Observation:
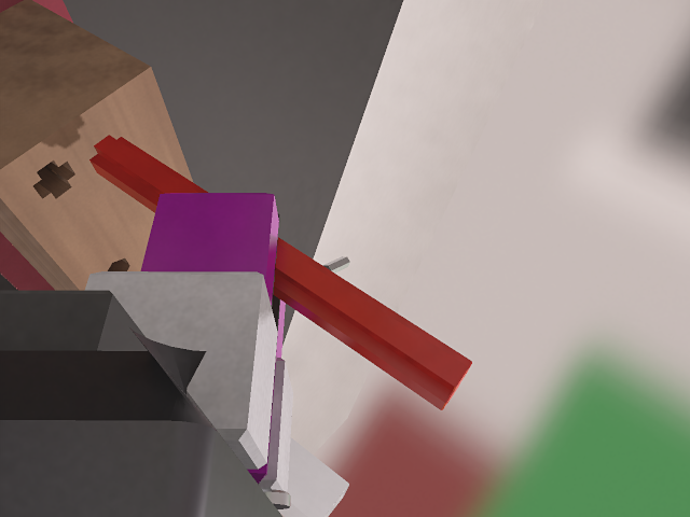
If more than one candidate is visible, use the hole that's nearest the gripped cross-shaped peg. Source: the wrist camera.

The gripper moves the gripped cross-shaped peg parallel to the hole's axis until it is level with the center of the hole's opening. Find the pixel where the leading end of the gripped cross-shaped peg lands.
[89, 141]
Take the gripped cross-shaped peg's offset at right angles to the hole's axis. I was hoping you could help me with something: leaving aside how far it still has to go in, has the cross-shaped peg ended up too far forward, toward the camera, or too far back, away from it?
back
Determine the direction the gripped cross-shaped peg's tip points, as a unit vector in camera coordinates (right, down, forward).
[-0.80, -0.50, 0.33]
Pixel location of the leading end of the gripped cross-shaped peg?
[108, 154]
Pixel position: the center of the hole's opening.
[54, 180]
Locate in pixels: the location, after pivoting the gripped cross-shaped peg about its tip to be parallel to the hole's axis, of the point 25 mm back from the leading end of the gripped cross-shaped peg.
[190, 208]
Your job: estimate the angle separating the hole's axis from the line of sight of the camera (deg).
43
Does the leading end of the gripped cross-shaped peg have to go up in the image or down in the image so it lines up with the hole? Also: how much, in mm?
11 mm down
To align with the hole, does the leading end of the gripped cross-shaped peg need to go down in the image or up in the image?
Down
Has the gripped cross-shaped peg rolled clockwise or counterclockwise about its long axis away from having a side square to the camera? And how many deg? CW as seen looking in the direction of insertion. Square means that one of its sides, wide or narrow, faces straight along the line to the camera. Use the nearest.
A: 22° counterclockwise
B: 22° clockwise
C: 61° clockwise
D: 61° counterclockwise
B
